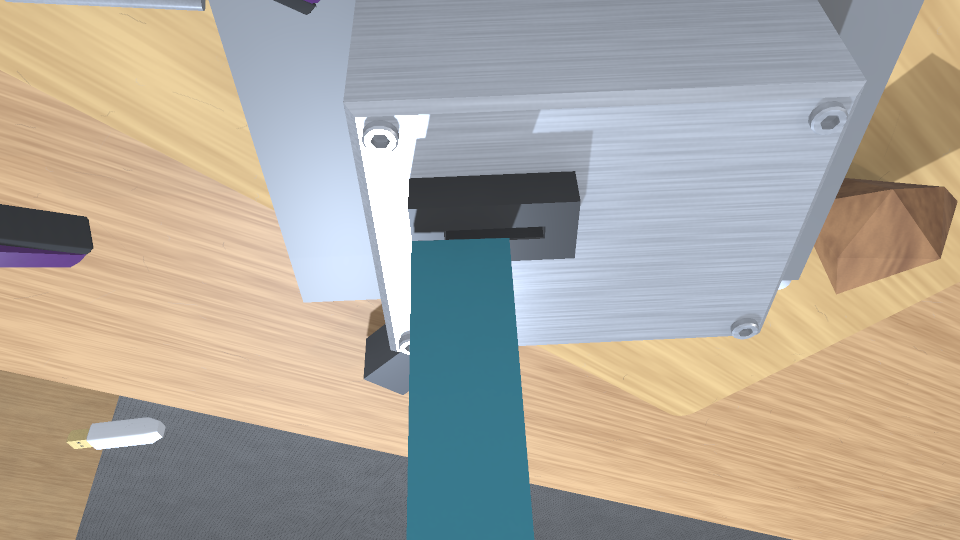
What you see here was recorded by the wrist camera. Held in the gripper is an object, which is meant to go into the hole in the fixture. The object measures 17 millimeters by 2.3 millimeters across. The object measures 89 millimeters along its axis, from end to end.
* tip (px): (460, 242)
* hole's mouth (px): (494, 234)
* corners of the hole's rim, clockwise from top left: (445, 231), (544, 227), (543, 237), (445, 242)
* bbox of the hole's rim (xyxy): [445, 227, 544, 242]
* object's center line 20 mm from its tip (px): (463, 340)
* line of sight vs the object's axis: 51 degrees
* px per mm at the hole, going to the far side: 3.9
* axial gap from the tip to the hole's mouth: 0.17 cm
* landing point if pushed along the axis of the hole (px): (460, 235)
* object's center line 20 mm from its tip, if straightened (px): (463, 335)
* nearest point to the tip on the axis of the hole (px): (495, 241)
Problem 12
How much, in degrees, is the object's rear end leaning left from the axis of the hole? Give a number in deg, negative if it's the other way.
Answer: 0
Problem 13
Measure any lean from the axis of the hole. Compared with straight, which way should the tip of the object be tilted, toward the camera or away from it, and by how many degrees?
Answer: Away from the camera, 3°
